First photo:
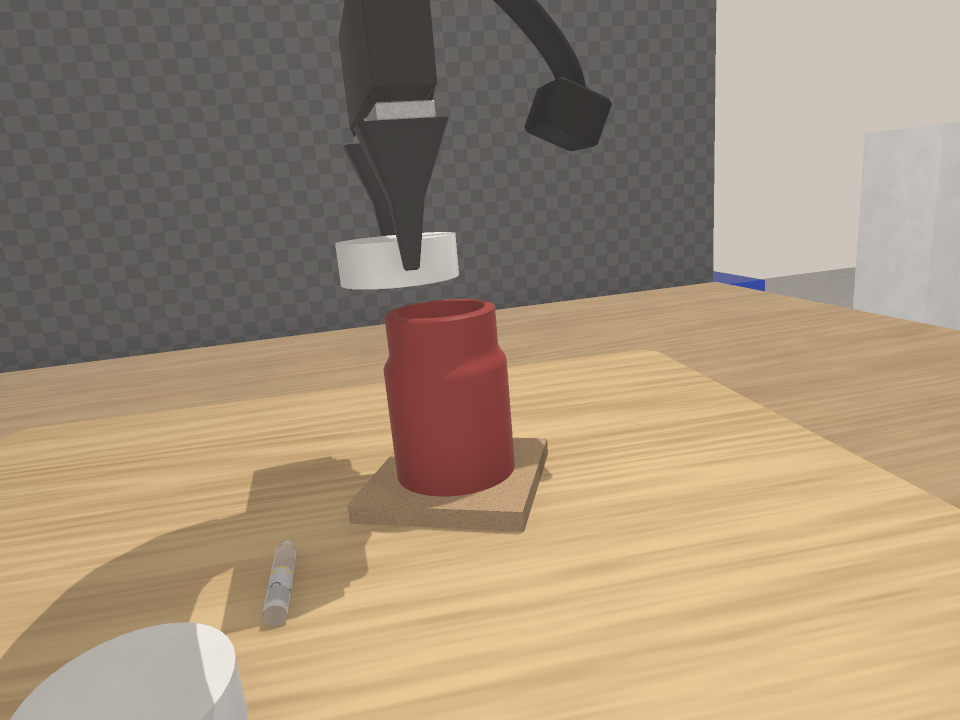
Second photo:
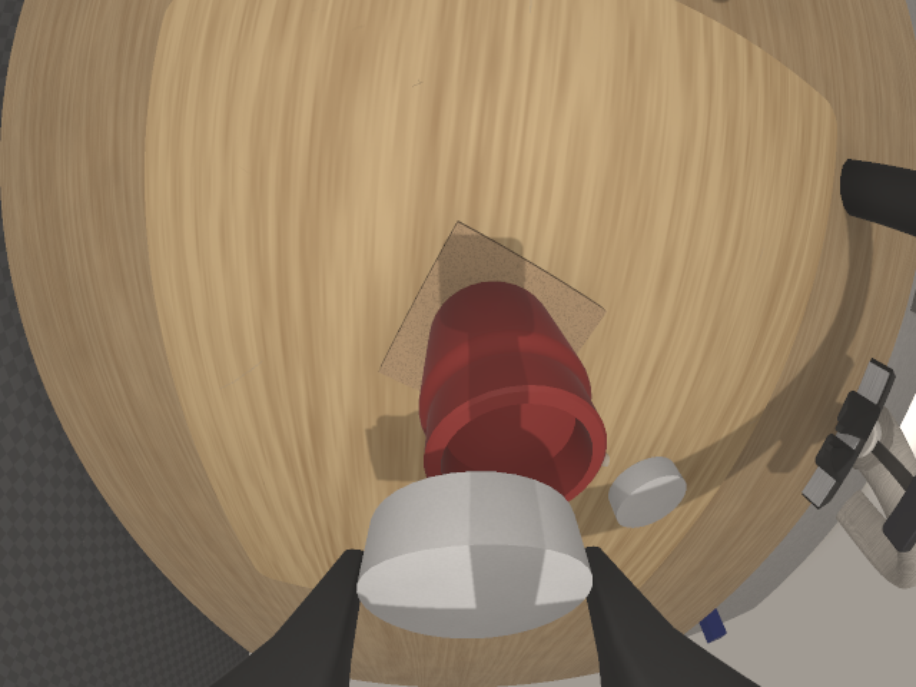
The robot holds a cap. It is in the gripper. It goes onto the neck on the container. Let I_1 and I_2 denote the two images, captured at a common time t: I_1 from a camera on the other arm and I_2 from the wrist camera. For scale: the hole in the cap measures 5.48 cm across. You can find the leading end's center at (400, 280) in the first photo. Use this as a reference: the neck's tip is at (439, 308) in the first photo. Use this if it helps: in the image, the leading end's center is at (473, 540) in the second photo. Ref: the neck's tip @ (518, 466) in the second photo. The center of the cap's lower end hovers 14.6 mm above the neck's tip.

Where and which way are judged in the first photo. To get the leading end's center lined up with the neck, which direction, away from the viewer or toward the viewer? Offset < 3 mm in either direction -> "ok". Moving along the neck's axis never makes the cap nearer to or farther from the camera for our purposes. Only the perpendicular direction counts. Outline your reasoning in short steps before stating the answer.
The first photo: leading end at (400, 280), neck at (439, 308)
The second photo: leading end at (473, 540), neck at (518, 466)
Let g be the gap along the axis, d the offset away from the first photo's camera, and s the offset to the right in the first photo
s ≈ -17.5 mm
In the first photo it looks 16.1 mm out along the axis: 0.98 g + 0.17 d + 0.01 s = 16.1
In the second photo it looks -16.5 mm across the axis (right is positive): -0.92 d + 0.39 s = -16.5
Solving: g = 14.8 mm, d = 10.5 mm
=> toward
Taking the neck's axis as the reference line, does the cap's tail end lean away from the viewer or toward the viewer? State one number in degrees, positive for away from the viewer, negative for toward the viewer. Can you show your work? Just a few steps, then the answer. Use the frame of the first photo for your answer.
If it were straight, the cap would be seen about 83° from end-on
It's seen about 83° from end-on
Its tail end leans 83 - 83 = 0°
=> 0
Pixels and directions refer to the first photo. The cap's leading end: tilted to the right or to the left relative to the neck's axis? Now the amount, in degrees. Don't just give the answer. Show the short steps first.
Leading end at (400, 280)
20 mm back along its center line: (396, 239)
If it were straight, that would be at (395, 239)
The difference has a component of 0.2 px to the right
At about 2.06 px/mm, that's 0.2 / 2.06 = 0.1 mm
Its tail end leans asin(0.1 / 20) = 0° that way
=> 0°
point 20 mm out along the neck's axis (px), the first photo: (435, 267)
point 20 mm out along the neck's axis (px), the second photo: (529, 521)
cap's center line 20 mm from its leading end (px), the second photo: (475, 602)
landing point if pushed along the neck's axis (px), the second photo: (471, 502)
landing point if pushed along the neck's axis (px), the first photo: (404, 308)
